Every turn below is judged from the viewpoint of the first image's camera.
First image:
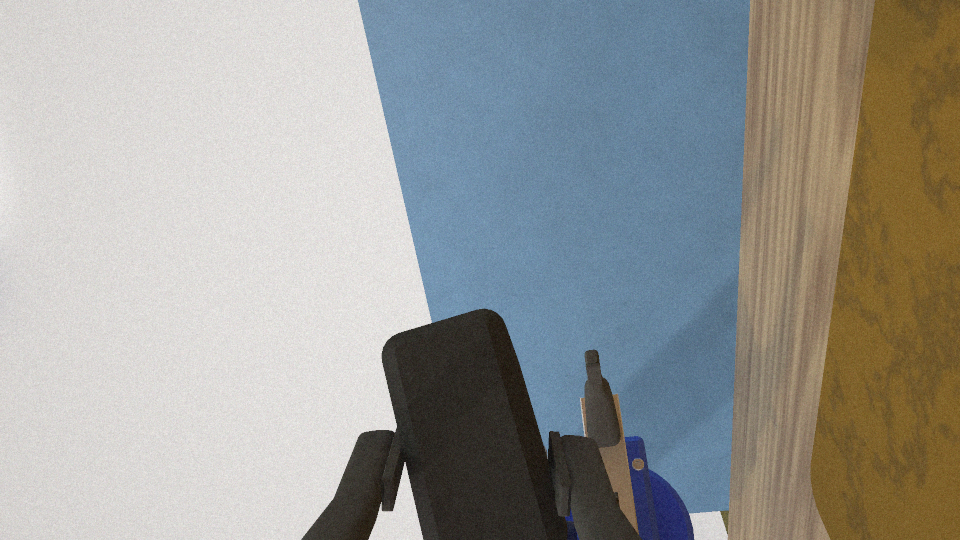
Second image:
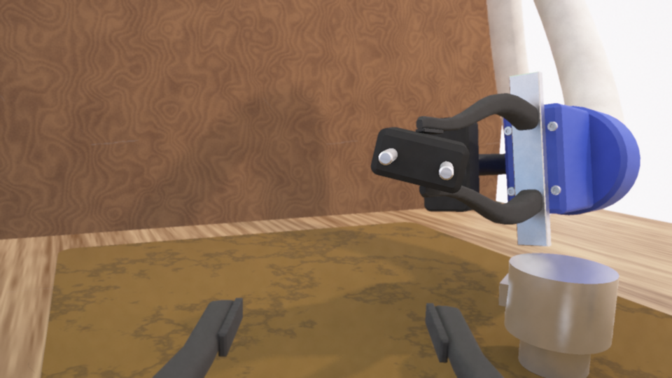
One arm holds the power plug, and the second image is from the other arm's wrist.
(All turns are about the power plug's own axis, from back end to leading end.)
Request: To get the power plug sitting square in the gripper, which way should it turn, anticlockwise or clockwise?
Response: clockwise

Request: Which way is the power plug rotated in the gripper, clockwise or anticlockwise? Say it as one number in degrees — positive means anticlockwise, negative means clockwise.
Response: +17.0
